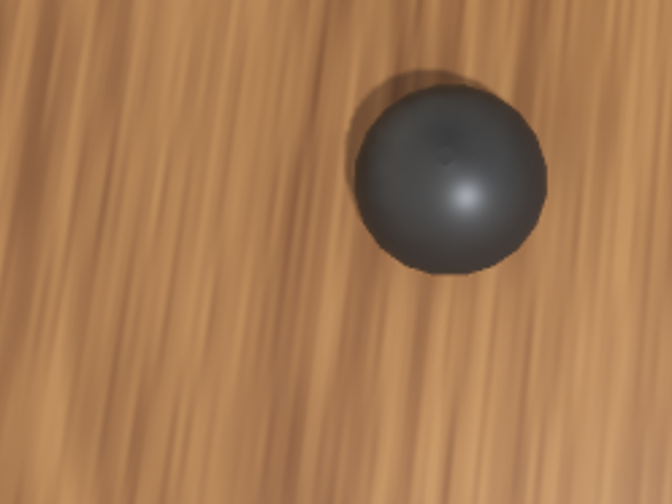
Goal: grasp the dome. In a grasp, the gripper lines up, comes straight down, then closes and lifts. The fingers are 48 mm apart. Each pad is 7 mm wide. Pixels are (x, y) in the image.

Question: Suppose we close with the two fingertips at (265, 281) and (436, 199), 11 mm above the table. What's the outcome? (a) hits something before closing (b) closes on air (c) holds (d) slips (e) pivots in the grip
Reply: a
